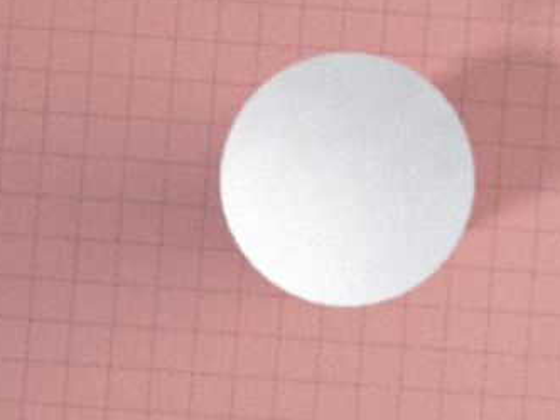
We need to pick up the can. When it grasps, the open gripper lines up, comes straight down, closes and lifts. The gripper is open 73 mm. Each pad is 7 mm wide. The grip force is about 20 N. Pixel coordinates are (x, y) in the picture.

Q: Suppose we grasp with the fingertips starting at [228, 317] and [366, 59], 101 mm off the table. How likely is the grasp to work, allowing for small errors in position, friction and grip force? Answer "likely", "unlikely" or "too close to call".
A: too close to call
